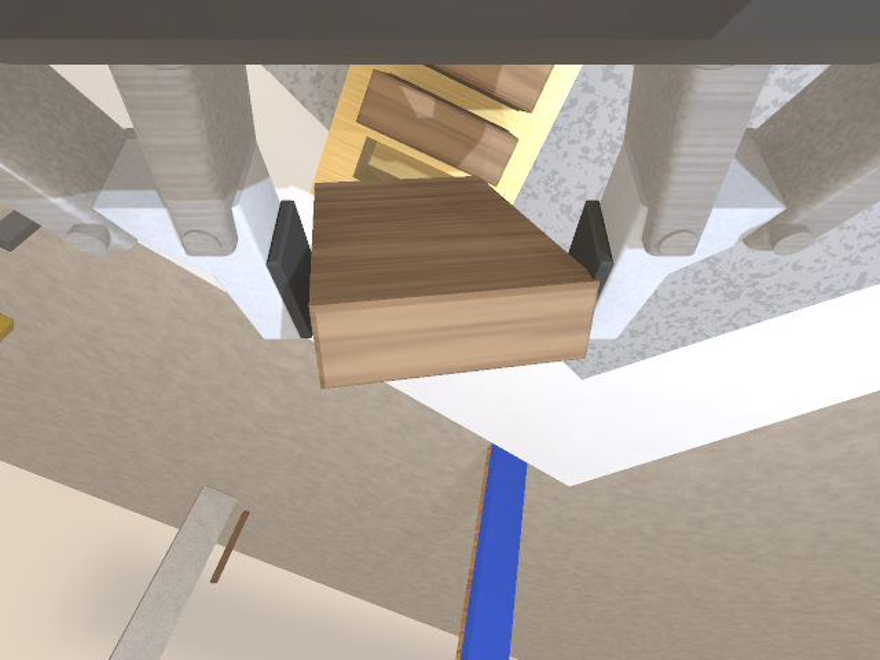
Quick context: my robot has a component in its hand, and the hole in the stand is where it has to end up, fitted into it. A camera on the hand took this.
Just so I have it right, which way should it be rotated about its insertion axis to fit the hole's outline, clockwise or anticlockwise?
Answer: Clockwise

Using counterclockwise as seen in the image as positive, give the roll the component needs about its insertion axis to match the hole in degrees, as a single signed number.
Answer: -24

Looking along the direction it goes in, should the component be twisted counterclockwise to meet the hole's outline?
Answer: No.

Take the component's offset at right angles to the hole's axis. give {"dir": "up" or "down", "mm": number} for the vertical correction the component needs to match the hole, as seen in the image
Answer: {"dir": "down", "mm": 1.4}

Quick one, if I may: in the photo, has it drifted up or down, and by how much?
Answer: Up, 1.4 mm

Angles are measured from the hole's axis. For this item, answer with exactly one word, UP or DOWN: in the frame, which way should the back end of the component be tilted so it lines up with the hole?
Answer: UP

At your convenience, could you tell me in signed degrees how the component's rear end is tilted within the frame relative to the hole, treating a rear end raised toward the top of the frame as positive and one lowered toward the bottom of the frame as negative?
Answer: -5°

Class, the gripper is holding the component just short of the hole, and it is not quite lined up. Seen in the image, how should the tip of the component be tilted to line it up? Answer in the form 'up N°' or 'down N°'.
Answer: down 5°

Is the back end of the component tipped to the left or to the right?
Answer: right

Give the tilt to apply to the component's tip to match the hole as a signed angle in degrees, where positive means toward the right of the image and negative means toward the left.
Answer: +14°

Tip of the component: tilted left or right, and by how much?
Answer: Left by 14°

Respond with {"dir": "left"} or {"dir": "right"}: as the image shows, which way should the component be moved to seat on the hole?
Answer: {"dir": "right"}

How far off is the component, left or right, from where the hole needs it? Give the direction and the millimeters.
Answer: 1.5 mm left

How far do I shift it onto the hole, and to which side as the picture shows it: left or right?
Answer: 1.5 mm to the right
